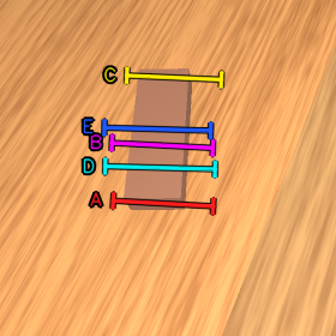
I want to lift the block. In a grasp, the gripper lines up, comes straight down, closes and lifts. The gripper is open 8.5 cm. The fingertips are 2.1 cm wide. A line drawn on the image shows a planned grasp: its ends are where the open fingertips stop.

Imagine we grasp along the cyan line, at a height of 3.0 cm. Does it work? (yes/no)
no
